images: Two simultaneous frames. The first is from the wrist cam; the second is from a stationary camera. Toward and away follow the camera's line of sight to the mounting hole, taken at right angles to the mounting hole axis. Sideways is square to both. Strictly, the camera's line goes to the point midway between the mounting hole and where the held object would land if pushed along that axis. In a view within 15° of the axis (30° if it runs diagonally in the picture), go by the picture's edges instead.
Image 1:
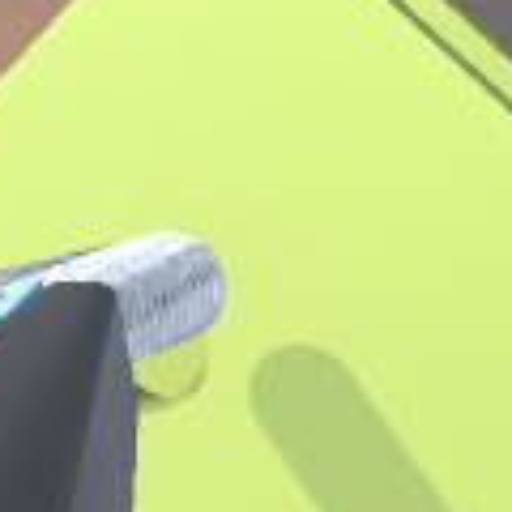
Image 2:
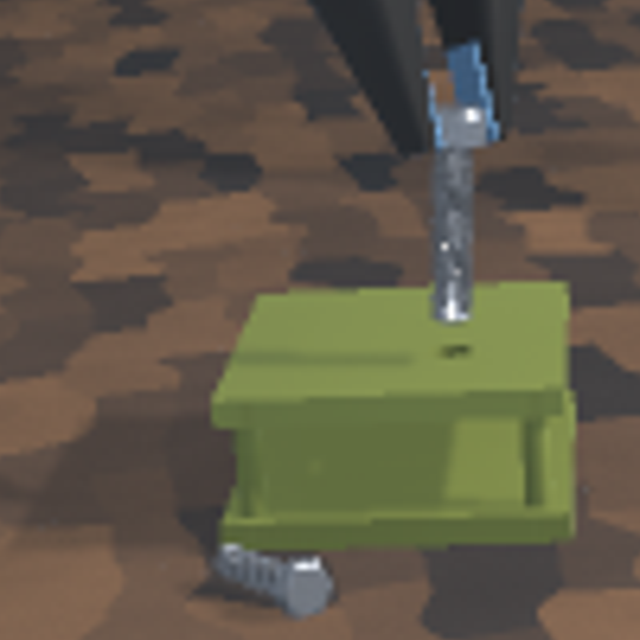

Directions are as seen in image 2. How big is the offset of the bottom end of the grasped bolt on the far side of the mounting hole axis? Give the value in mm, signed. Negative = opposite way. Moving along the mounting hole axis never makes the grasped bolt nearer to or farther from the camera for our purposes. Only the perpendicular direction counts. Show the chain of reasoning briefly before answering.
Image 2: tip at (451, 318), mounting hole at (450, 351)
Image 1: tip at (171, 287), mounting hole at (148, 354)
Let g be the gap along the axis, d the offset away from image 2's camera, and s the offset to the right in image 2
s ≈ 0.6 mm
In image 2 it looks 6.2 mm out along the axis: 0.97 g + 0.23 d = 6.2
In image 1 it looks -3.6 mm out along the axis: 0.37 g + 0.87 d + 0.32 s = -3.6
Solving: g = 8.3 mm, d = -7.9 mm
Answer: -7.9

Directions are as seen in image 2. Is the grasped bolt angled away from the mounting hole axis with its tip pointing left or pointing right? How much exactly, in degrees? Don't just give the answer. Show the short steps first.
Tip at (451, 318)
30 mm back along its center line: (452, 160)
If it were straight, that would be at (441, 161)
The difference has a component of 11.2 px right
At about 5.43 px/mm, that's 11.2 / 5.43 = 2.1 mm
Its rear end leans asin(2.1 / 30) = 4° that way, so its tip points left
Answer: Left, 4 degrees
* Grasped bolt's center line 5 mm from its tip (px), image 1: (141, 296)
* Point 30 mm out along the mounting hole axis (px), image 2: (440, 196)
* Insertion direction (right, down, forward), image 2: [0.08, 0.98, 0.16]
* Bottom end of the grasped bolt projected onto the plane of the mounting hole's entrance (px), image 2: (454, 361)
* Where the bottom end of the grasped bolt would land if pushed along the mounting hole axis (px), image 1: (209, 269)

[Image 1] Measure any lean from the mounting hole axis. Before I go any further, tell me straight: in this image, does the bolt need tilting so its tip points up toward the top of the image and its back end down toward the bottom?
Yes

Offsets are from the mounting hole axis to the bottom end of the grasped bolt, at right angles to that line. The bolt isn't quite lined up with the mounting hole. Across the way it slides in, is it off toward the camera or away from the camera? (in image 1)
toward

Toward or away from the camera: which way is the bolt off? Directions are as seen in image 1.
Toward the camera
